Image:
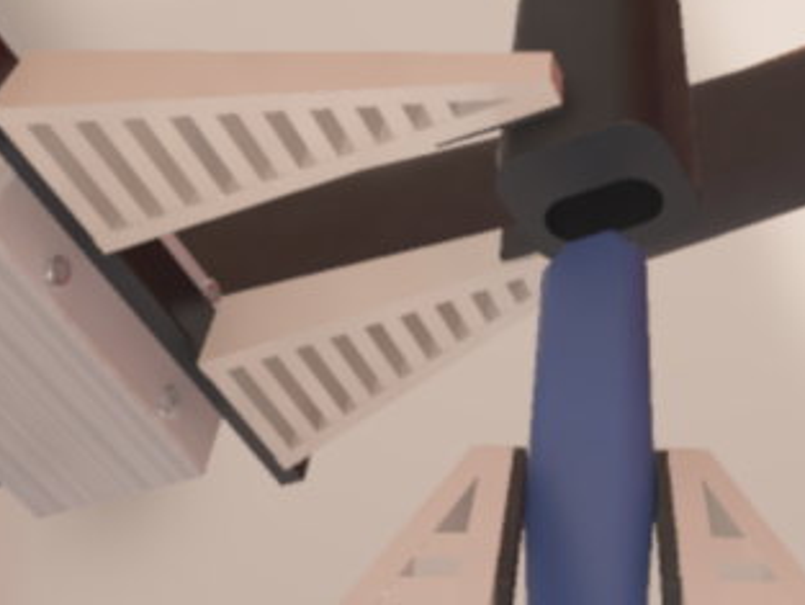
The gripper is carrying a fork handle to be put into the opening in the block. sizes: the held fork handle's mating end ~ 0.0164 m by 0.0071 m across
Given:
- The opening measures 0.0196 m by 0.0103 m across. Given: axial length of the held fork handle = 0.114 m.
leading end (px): (594, 246)
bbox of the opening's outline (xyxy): [543, 178, 663, 242]
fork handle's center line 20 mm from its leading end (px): (591, 369)
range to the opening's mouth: 17.0 cm
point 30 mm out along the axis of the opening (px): (602, 393)
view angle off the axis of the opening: 48°
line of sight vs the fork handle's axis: 49°
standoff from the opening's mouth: 7.1 mm
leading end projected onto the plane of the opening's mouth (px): (594, 208)
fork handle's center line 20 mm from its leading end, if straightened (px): (592, 370)

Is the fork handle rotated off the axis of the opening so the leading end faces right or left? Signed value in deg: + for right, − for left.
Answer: 0

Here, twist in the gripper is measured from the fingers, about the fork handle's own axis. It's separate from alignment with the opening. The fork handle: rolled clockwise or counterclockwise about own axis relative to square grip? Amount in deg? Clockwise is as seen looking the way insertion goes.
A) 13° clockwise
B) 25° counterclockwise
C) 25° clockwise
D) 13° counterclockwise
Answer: B

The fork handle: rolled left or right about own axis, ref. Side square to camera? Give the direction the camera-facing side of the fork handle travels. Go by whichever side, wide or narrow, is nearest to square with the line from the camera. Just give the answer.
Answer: left

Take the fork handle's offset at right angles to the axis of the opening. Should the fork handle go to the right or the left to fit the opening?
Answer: It should go to the right.

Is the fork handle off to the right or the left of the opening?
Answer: It's off to the left.
